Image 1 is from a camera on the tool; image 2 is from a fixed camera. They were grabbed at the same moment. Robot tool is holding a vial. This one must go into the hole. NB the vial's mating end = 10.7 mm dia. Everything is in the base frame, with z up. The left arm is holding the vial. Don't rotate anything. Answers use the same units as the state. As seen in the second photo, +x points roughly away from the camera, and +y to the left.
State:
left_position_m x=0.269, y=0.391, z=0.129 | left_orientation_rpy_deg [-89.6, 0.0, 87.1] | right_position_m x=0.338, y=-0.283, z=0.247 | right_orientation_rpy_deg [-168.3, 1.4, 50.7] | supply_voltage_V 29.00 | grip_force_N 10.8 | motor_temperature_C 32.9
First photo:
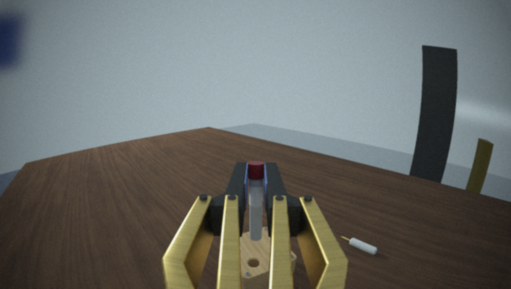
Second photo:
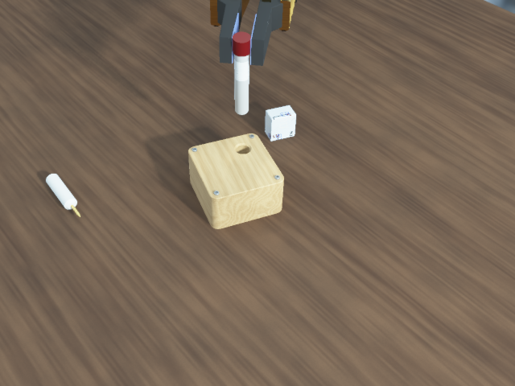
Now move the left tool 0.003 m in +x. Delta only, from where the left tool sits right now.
x=0.003, y=0.000, z=0.000
